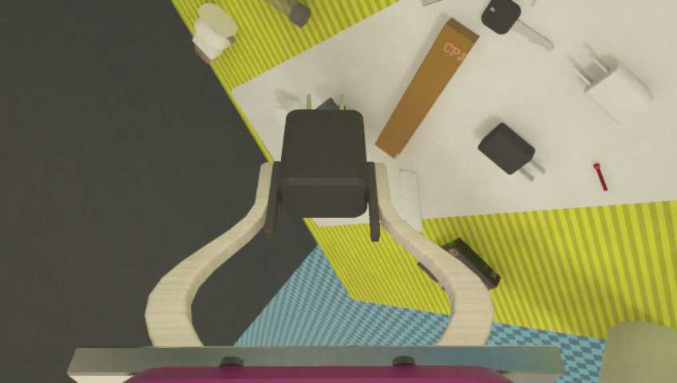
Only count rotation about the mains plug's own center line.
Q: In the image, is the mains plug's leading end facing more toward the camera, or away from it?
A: Away
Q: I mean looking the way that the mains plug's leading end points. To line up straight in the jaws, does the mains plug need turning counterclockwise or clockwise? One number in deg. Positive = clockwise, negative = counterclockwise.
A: 0
